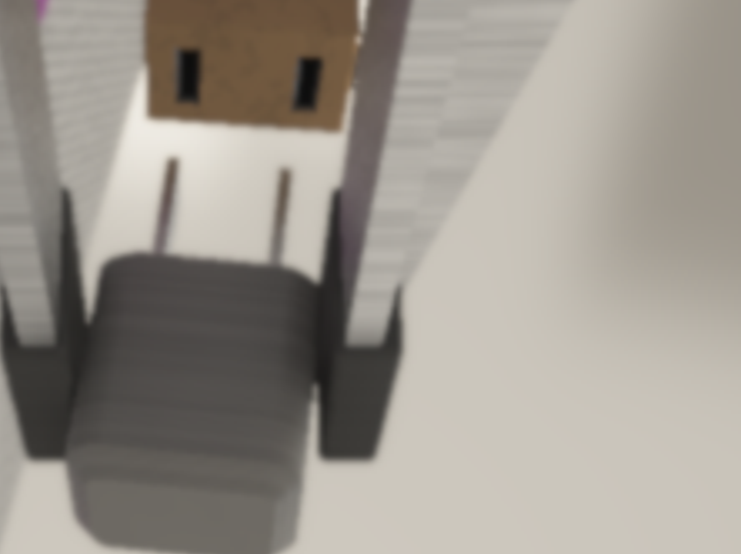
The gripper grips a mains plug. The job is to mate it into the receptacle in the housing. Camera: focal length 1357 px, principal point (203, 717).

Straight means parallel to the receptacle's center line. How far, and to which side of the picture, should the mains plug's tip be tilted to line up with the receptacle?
4° to the left
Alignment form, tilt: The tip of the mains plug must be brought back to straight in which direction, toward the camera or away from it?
The tip must be brought back 2° toward the camera.
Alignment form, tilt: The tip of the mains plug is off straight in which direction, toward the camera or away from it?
The tip is off straight by 2° away from the camera.
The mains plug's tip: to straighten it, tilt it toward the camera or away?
Toward, by 2°.
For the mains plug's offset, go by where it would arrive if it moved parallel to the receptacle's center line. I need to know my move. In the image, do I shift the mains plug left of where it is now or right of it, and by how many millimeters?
Right of it, 1.3 mm
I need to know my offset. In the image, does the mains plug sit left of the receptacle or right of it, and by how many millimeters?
Left of it, 1.3 mm
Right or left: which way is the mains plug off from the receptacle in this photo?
It's off to the left.
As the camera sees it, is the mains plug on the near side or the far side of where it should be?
the far side
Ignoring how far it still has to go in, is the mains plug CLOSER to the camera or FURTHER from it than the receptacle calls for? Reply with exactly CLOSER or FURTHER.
FURTHER
